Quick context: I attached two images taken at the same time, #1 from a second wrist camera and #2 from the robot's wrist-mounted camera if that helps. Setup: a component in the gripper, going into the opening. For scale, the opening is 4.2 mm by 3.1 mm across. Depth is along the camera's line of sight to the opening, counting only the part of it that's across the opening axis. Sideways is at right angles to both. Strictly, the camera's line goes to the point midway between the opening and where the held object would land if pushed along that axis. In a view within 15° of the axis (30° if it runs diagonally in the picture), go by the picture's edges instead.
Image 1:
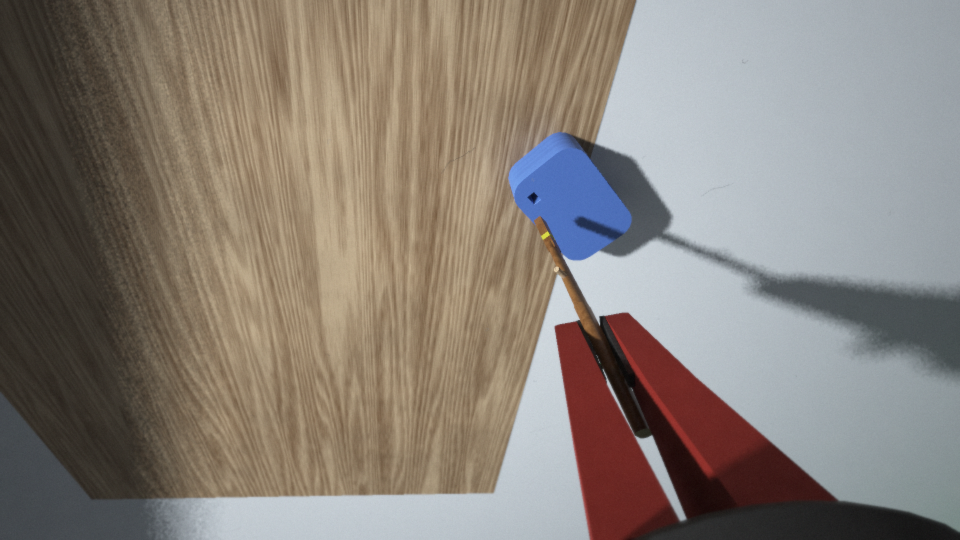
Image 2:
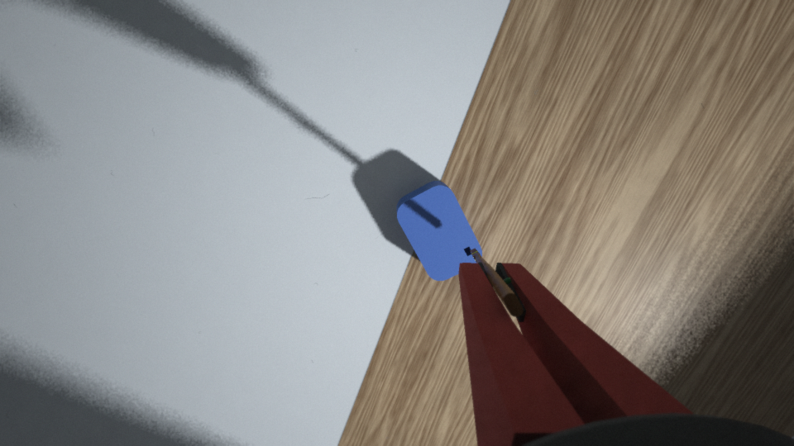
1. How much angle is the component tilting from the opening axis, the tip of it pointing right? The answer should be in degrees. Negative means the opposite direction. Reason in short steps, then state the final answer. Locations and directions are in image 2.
Tip at (474, 252)
50 mm back along its center line: (492, 277)
If it were straight, that would be at (506, 301)
The difference has a component of 14.4 px left
At about 2.89 px/mm, that's 14.4 / 2.89 = 5.0 mm
Its tail end leans asin(5.0 / 50) = 6° that way, so its tip points right
So: 6

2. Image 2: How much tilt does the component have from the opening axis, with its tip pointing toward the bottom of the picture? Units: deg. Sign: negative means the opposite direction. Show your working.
Tip at (474, 252)
50 mm back along its center line: (492, 277)
If it were straight, that would be at (506, 301)
The difference has a component of 22.8 px toward the top of the picture
At about 2.66 px/mm, that's 22.8 / 2.66 = 8.6 mm
Its tail end leans asin(8.6 / 50) = 10° that way, so its tip points toward the bottom of the picture
So: 10

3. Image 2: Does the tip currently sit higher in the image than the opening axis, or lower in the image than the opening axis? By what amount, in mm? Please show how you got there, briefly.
Tip at (474, 252), opening at (468, 251)
Gap along the axis ≈ 11.2 mm
Pushed straight in, it lands at (469, 245)
Its miss has a component of 5.9 px toward the top of the picture
Scale that way ≈ 1.85 px/mm
Offset = 5.9 / 1.85 = 3.2 mm
So: Higher, 3.2 mm

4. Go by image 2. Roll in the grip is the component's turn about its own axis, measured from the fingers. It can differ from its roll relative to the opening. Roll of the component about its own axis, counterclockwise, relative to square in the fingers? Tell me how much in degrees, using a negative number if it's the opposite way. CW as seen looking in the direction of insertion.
29
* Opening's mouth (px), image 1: (534, 198)
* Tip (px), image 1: (539, 220)
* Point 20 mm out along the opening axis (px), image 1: (544, 226)
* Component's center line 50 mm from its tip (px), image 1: (593, 330)
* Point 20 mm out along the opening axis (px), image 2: (477, 265)
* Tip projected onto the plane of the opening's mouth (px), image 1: (534, 205)
